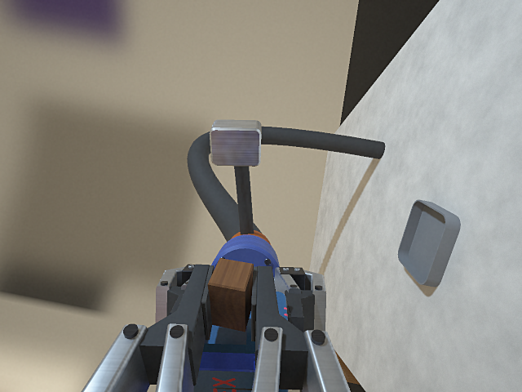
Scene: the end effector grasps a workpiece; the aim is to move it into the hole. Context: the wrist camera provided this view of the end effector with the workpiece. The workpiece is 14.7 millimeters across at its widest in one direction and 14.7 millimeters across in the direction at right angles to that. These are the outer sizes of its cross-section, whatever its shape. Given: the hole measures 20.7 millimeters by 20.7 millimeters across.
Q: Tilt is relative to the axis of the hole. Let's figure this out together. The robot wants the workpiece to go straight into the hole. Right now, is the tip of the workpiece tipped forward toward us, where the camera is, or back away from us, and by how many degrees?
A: Back away from us, 2 degrees.
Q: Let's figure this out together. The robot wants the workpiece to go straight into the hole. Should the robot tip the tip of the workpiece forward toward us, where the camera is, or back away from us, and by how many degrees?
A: Forward toward us, 2 degrees.
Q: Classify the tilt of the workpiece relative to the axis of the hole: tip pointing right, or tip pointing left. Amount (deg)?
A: 0 deg
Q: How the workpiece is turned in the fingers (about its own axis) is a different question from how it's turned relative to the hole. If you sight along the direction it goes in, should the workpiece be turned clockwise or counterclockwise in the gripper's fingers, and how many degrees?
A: Counterclockwise, 11 degrees
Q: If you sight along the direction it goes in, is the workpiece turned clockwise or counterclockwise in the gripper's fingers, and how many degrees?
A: Clockwise, 11 degrees
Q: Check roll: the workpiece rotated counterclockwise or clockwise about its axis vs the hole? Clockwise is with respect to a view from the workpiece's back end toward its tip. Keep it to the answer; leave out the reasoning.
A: clockwise
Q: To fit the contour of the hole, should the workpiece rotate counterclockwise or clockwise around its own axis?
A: counterclockwise
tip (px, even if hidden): (233, 314)
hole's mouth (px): (224, 323)
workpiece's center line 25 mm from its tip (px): (231, 274)
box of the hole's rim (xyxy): [198, 304, 248, 344]
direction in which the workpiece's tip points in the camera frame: [-0.01, 0.85, 0.52]
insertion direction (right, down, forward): [-0.01, 0.87, 0.49]
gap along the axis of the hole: 9 mm
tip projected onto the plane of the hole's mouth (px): (233, 327)
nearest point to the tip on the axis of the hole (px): (224, 310)
